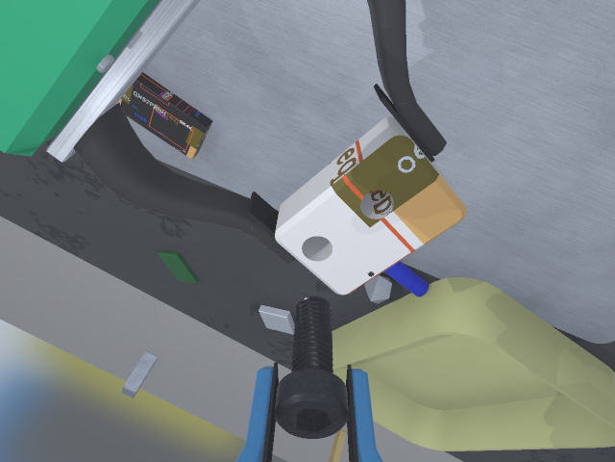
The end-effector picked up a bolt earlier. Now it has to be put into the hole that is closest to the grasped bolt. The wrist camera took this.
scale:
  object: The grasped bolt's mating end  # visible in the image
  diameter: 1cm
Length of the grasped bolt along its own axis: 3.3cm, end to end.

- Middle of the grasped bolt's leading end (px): (313, 308)
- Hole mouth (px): (317, 248)
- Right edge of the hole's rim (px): (332, 249)
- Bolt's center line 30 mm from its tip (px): (311, 407)
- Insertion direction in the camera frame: [0.02, -0.53, 0.85]
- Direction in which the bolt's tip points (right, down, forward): [0.02, -0.53, 0.85]
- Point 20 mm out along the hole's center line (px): (316, 287)
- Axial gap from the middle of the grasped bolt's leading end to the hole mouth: 29.9 mm
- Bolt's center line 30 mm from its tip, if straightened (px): (311, 407)
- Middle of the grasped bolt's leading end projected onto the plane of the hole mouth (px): (315, 246)
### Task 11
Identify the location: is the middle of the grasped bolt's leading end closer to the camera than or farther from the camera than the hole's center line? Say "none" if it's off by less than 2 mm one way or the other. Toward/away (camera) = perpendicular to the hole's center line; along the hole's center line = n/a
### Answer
none
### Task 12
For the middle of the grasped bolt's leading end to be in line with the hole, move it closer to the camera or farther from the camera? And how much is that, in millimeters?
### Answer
Farther, 1.2 mm
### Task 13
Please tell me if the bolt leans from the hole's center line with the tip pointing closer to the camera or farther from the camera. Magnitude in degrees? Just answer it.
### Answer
0°
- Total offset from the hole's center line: 1.4 mm
